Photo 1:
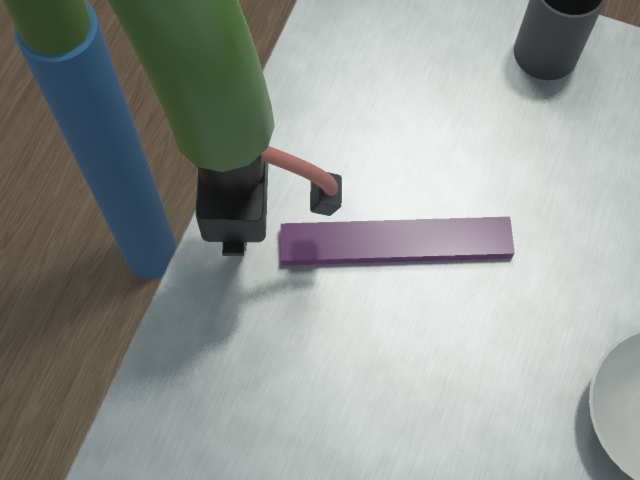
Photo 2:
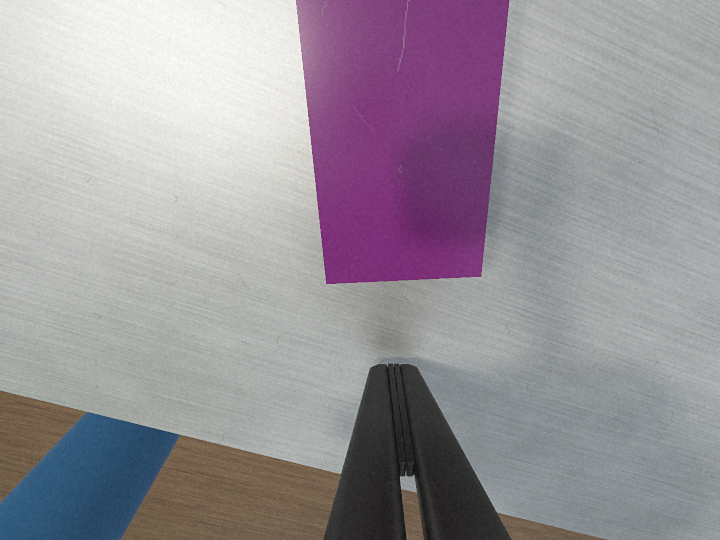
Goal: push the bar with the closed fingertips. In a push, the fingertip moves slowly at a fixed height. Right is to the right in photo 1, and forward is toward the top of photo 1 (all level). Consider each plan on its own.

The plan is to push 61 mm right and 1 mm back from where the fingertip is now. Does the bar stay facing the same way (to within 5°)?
Yes

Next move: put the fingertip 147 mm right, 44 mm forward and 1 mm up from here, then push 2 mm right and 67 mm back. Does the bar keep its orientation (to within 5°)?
No

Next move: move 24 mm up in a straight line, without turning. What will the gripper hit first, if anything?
Nothing

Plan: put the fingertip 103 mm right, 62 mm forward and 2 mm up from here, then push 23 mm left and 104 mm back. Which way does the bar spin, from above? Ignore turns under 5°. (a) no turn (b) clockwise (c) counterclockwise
c
